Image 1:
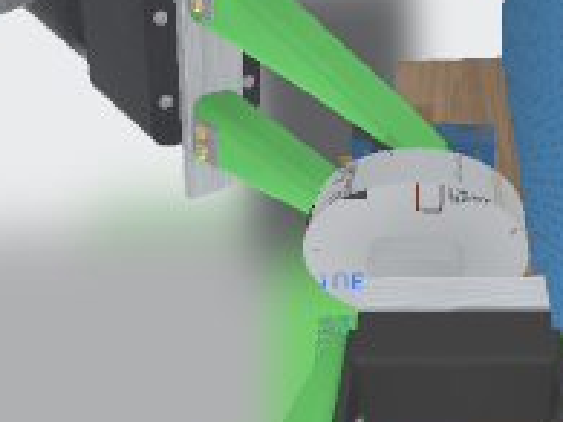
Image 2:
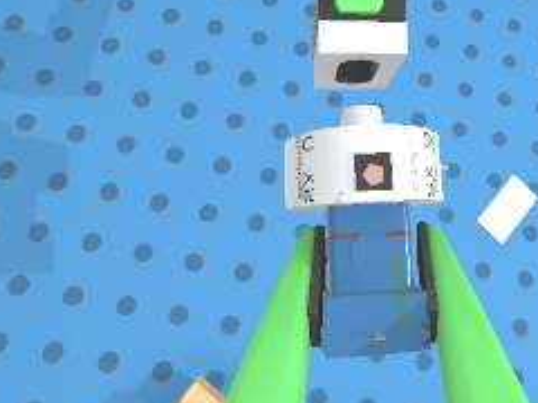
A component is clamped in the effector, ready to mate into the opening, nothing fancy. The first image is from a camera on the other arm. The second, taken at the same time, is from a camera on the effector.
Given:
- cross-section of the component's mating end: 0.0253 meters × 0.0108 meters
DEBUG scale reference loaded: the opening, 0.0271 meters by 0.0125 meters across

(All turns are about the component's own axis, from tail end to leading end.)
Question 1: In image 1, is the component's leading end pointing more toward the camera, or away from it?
Toward
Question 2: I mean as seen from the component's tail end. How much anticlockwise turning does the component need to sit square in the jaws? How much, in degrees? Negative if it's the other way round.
6
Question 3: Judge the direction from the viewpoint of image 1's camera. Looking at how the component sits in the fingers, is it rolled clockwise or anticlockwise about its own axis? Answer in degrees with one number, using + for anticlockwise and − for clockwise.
6
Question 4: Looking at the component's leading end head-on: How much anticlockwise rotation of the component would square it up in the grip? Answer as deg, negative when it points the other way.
-6
